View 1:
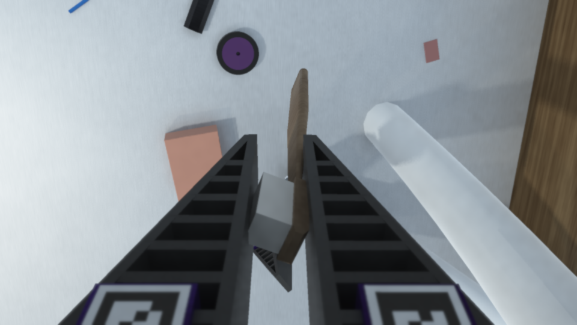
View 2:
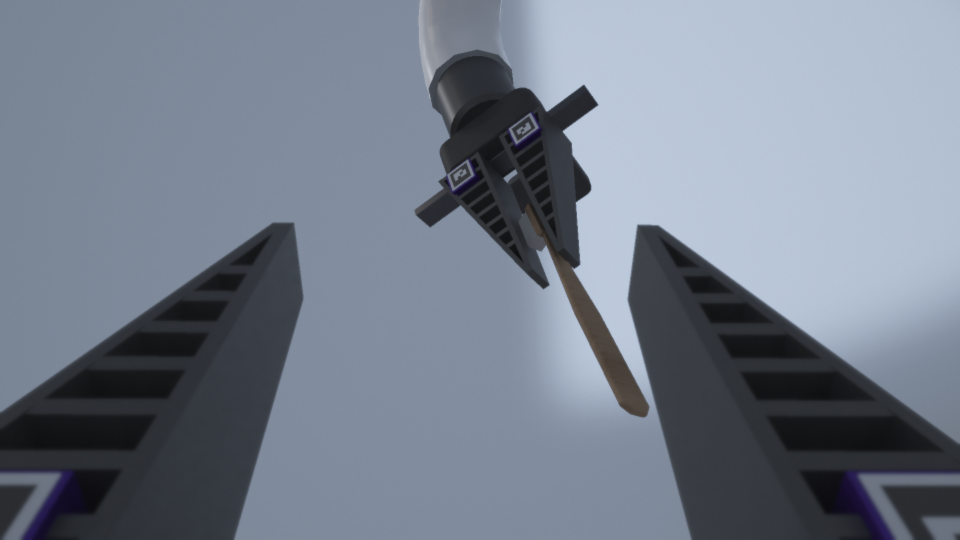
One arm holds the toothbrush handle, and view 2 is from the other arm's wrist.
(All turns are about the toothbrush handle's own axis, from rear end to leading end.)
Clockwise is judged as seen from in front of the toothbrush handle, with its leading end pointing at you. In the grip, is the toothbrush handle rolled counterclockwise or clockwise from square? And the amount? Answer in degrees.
Counterclockwise, 21 degrees

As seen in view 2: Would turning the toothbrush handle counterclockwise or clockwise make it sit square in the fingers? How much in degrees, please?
Clockwise, 21 degrees

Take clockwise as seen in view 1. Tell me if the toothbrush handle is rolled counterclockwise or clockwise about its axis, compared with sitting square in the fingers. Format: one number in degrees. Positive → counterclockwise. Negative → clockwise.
-21
